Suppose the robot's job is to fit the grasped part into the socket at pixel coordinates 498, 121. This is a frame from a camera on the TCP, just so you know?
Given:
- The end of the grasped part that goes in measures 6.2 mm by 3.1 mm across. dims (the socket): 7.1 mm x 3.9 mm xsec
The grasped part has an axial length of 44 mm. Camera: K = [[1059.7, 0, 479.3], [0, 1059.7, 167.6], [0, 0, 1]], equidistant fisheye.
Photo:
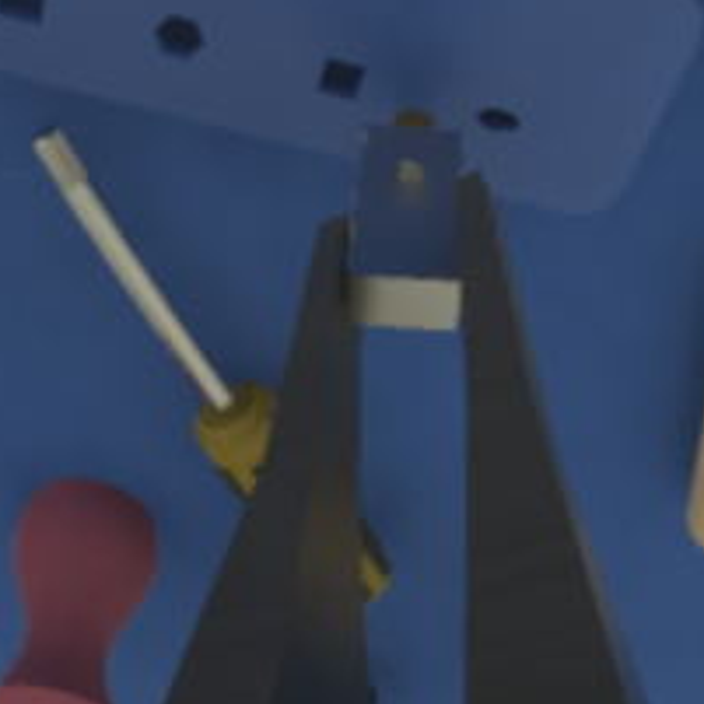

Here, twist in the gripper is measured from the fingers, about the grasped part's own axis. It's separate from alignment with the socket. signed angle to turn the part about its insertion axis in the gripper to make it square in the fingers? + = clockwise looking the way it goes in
-24.4°
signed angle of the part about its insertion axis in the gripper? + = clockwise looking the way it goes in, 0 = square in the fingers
+24.4°
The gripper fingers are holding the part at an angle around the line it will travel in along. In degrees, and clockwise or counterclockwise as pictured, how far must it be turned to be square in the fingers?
24.4 degrees, counterclockwise
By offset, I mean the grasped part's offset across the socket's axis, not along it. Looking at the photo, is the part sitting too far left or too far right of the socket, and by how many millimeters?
Too far left, 13.0 mm
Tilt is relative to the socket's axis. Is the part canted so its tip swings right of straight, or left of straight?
Right
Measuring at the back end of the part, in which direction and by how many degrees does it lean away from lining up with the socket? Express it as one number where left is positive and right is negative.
+2.2°
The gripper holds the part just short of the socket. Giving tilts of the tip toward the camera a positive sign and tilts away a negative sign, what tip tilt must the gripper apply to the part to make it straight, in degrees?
+2.0°
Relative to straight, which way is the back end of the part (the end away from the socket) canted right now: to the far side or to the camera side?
Camera side
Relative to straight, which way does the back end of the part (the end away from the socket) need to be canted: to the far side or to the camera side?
Far side
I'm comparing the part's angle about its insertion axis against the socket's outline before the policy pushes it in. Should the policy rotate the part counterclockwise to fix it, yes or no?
No.
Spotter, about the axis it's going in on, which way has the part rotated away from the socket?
Counterclockwise
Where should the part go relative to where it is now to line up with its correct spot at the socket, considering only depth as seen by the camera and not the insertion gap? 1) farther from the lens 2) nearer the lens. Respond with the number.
1
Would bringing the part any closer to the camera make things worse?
Yes
